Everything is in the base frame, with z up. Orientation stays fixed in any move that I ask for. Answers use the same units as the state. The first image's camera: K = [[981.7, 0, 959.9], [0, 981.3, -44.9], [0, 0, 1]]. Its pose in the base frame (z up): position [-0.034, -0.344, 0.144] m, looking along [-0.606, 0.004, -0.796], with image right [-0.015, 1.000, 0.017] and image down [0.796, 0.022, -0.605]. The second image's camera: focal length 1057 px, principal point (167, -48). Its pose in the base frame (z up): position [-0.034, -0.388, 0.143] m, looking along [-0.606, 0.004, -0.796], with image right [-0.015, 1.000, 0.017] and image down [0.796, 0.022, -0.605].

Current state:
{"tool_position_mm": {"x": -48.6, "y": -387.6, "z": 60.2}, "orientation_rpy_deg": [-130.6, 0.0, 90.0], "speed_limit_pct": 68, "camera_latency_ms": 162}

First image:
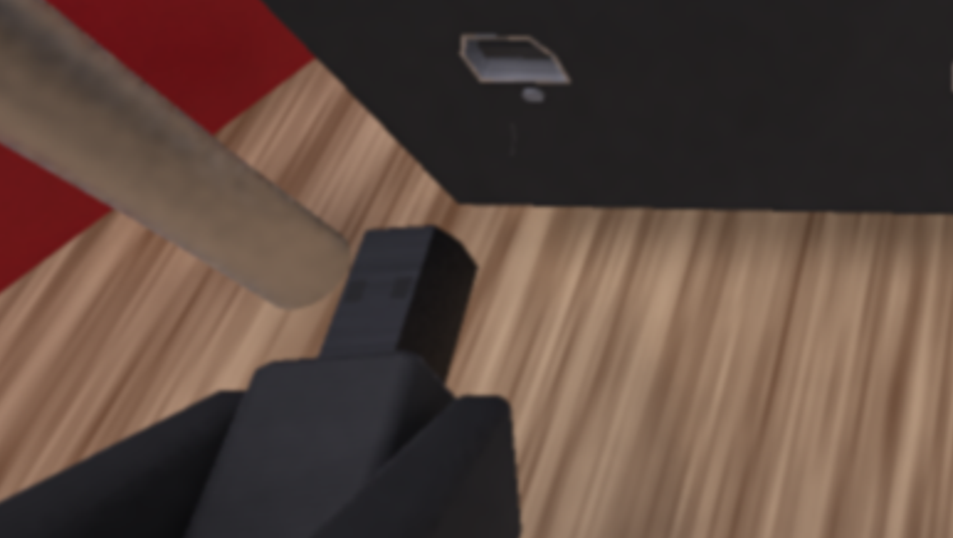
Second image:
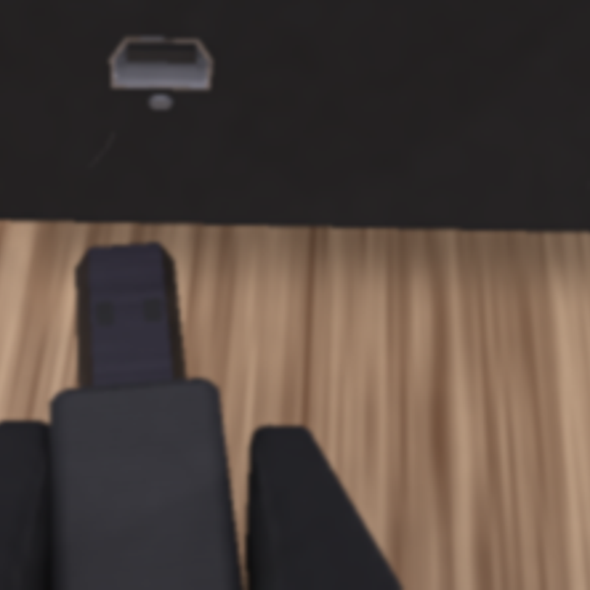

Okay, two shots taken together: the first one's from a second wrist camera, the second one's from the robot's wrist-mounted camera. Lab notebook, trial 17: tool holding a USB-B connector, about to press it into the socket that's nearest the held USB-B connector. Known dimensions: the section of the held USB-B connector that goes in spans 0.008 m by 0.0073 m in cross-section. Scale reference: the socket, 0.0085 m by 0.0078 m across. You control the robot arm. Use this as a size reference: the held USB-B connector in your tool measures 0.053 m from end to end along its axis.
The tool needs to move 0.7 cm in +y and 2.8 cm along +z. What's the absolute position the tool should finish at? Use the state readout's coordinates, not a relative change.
{"x": -48.6, "y": -380.6, "z": 88.2}
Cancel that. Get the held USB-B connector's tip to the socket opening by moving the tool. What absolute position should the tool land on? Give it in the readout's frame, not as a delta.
{"x": -67.5, "y": -385.0, "z": 60.2}
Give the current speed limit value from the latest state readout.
68%
